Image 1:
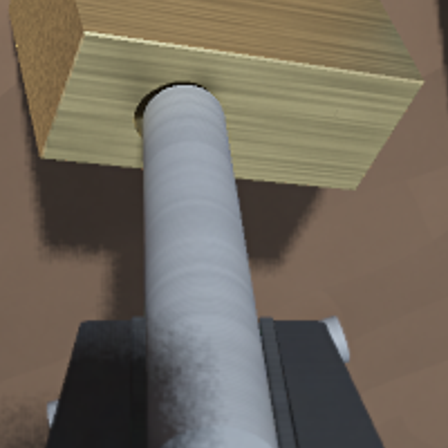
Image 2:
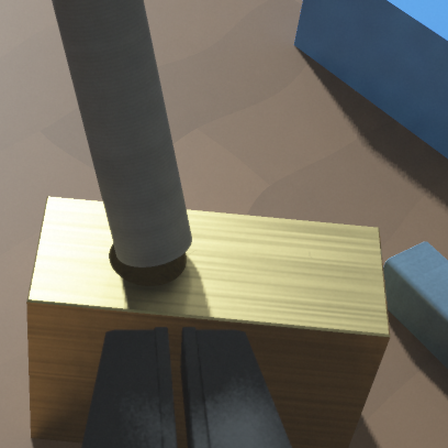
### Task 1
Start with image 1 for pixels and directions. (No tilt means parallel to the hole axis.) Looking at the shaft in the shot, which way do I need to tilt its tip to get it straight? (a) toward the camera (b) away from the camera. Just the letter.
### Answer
a
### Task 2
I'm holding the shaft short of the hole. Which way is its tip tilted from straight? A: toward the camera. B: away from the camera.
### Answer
B
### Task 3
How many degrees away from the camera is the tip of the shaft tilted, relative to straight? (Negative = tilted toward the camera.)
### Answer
20°
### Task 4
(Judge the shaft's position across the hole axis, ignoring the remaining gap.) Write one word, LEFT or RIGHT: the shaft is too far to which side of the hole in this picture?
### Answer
RIGHT
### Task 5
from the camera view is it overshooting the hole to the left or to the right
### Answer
to the right
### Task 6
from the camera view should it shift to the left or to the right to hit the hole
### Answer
to the left
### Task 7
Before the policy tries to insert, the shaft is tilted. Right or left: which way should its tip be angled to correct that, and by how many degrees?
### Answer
Left, 6 degrees
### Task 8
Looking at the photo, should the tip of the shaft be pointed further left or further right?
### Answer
It should be pointed further left.
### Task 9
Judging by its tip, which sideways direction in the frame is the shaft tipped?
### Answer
Right
